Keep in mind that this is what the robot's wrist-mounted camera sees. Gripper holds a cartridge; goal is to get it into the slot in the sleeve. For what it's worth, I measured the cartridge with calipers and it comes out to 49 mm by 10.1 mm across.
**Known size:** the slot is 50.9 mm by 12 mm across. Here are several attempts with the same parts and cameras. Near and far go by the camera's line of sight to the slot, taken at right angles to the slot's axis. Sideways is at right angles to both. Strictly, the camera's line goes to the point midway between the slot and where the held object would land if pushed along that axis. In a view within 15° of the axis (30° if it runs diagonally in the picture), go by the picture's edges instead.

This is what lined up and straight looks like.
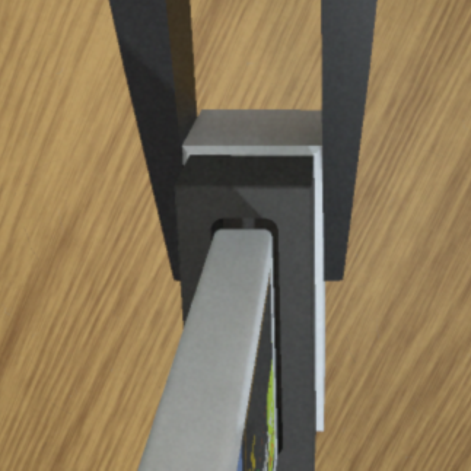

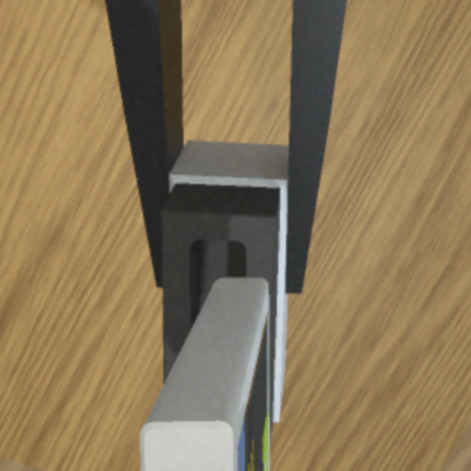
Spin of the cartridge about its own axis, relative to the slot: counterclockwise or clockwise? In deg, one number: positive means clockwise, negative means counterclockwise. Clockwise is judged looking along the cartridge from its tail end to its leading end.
-3
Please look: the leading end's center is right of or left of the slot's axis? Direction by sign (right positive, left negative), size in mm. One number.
7.5

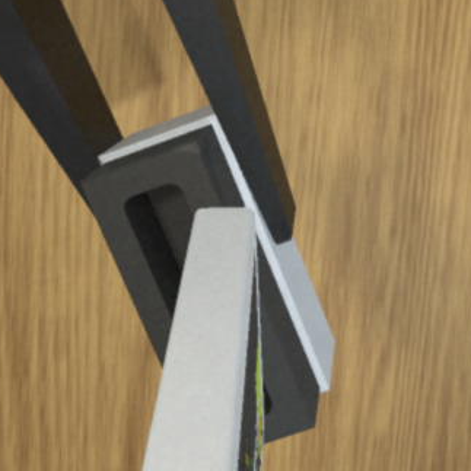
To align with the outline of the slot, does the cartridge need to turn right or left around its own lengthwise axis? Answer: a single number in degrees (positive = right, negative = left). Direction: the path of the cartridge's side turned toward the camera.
-21
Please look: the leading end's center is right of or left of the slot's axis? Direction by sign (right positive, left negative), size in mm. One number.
6.6
